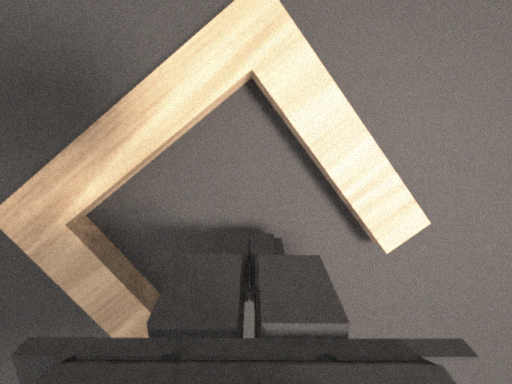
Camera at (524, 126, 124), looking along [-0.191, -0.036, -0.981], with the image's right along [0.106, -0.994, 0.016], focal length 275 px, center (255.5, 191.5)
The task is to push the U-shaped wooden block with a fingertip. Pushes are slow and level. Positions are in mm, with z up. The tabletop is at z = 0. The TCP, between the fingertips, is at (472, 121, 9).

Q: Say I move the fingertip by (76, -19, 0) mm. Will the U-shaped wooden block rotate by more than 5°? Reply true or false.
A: true

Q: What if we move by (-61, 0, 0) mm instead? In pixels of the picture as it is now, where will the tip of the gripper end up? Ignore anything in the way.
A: (237, 371)

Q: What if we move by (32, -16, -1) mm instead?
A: (294, 189)
